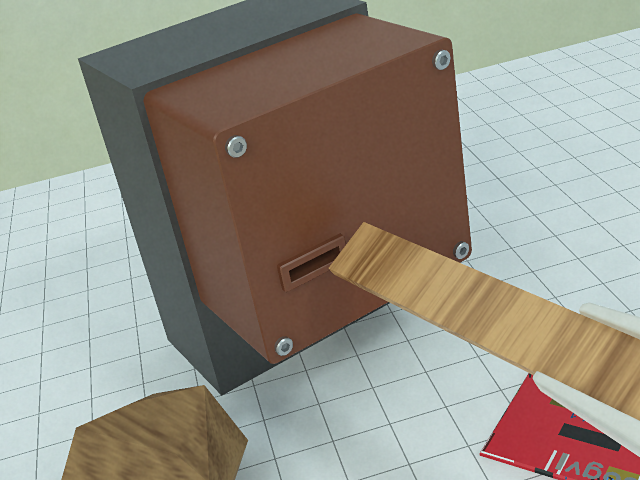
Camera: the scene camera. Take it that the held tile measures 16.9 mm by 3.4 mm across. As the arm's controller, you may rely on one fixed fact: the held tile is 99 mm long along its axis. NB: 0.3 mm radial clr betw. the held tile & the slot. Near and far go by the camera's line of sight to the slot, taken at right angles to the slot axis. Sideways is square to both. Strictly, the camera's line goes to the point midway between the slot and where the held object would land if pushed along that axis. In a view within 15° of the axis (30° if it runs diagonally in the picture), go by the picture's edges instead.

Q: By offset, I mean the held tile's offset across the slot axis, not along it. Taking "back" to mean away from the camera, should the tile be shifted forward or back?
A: forward
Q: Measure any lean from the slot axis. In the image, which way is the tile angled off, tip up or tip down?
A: Tip down
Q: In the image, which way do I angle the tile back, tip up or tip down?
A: Tip up
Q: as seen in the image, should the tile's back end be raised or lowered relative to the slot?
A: it should be lowered.
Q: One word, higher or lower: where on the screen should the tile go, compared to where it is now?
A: lower
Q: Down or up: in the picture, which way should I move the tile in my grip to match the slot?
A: down
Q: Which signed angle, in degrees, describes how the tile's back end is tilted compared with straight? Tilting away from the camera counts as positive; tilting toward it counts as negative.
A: +4°
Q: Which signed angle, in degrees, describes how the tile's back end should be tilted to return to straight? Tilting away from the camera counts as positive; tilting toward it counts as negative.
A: -4°
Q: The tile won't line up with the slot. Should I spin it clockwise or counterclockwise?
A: Spin it 27° clockwise.
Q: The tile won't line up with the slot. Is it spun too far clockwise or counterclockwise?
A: It's spun 27° too far counterclockwise.
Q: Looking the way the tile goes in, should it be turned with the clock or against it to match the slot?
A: With it
